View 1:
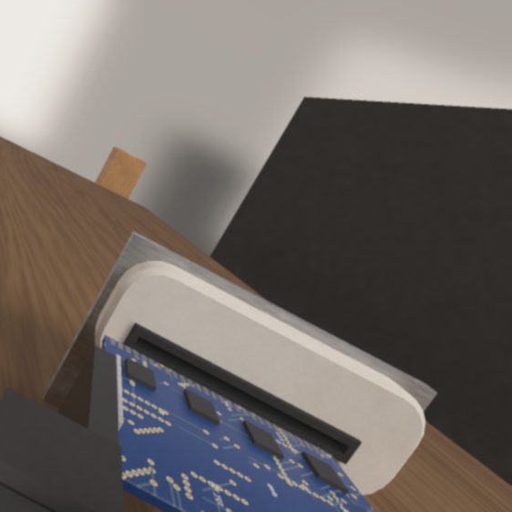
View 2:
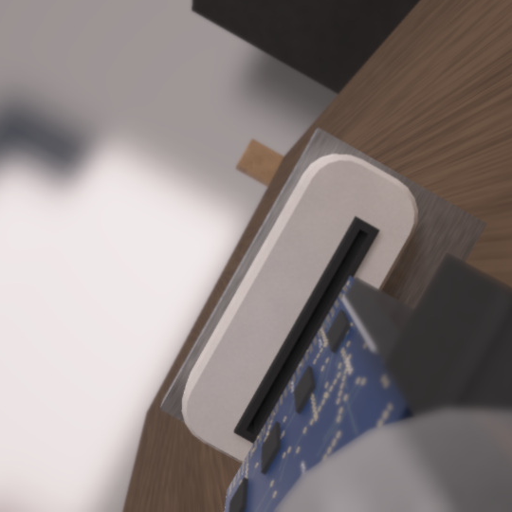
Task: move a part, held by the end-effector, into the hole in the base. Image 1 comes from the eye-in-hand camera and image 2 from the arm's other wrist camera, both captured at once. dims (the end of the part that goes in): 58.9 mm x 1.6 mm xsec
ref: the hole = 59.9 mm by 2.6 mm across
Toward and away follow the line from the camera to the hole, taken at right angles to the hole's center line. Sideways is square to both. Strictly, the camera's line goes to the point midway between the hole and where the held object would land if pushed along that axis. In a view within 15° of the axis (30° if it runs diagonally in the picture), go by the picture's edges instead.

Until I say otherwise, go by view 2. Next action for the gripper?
Swing the part's tail end 2° right, pivoting on its leading end. Shift the part 6.7 mm right and 7.2 mm to the near side. Then guide it straight in.
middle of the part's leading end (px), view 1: (215, 396)
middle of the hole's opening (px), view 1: (241, 395)
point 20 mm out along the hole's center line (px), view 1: (266, 442)
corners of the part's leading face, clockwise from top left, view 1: (108, 336), (327, 452), (323, 458), (105, 342)
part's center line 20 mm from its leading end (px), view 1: (237, 445)
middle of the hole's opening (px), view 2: (307, 332)
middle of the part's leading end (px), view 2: (291, 384)
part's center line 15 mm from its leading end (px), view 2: (294, 421)
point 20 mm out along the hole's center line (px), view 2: (318, 368)
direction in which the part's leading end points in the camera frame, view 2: [0.03, -0.01, 1.00]
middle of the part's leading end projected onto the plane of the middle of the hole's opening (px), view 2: (287, 364)
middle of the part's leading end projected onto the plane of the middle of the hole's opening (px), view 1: (207, 376)
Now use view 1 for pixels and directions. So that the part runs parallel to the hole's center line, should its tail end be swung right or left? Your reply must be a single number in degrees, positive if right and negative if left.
-1
